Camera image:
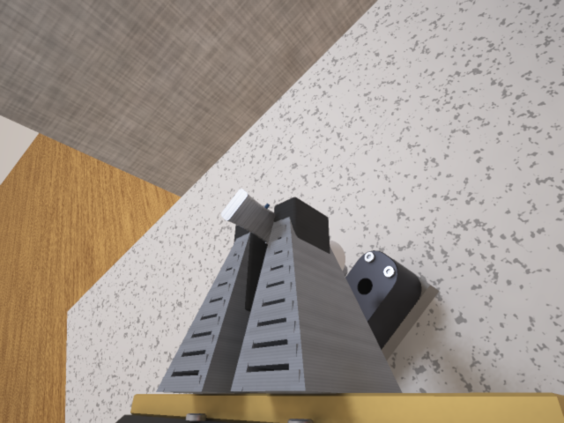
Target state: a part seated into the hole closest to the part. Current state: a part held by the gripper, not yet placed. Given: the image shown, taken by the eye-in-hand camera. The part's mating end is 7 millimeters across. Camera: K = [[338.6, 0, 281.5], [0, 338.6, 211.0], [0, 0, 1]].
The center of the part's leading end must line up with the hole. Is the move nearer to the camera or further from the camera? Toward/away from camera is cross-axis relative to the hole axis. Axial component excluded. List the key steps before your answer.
Tip at (340, 271), hole at (364, 286)
Gap along the axis ≈ 22.1 mm
Pushed straight in, it lands at (367, 285)
Its miss has a component of 2.1 px nearer to the camera
Scale that way ≈ 1.89 px/mm
Offset = 2.1 / 1.89 = 1.1 mm
So: further
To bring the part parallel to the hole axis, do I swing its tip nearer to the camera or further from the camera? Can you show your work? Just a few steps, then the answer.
If it were straight, the part would be seen about 39° from end-on
It's seen about 27° from end-on
Its tail end leans 39 - 27 = 12° nearer to the camera, so its tip points further from the camera
So: nearer
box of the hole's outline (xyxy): [357, 277, 372, 294]
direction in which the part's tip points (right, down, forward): [0.53, 0.39, 0.76]
